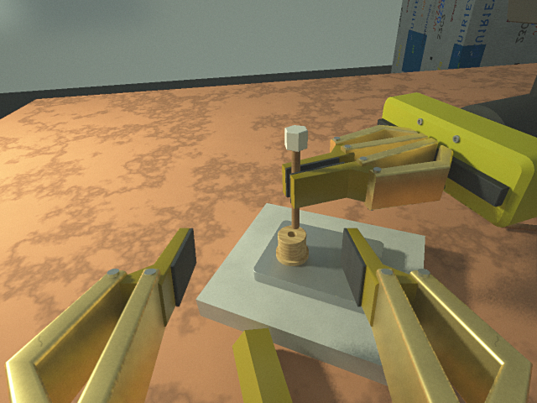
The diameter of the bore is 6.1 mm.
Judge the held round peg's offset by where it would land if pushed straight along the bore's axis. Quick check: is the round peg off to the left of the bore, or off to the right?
It's off to the right.
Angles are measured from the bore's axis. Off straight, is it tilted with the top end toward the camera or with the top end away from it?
Top away
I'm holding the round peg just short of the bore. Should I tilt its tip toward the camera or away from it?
Away from the camera.
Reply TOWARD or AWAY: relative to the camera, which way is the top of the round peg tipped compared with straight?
AWAY
